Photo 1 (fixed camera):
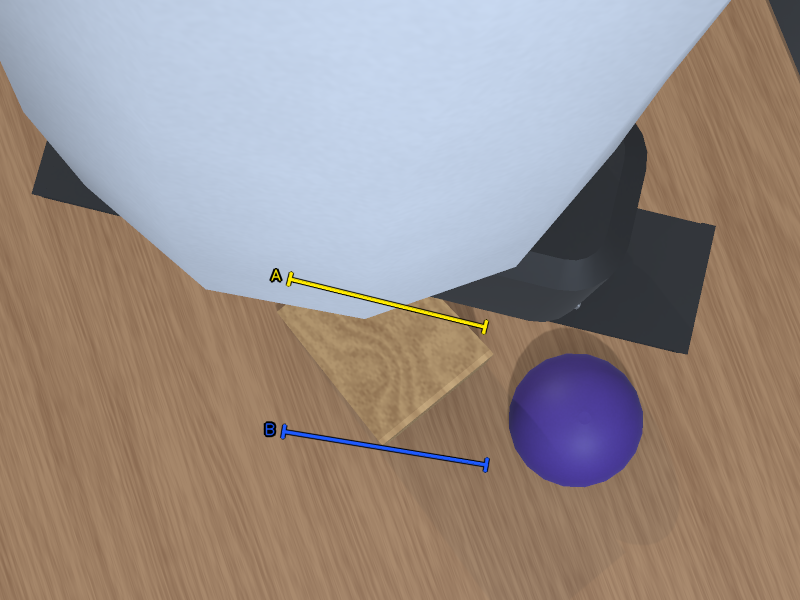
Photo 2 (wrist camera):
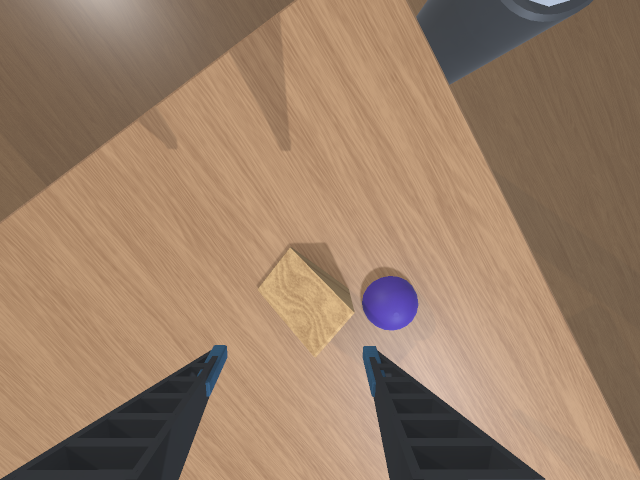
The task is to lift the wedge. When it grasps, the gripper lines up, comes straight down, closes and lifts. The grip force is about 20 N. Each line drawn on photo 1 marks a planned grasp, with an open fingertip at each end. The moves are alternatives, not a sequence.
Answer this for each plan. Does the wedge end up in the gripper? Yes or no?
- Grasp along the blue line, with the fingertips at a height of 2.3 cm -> No
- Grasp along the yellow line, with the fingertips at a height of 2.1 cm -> No
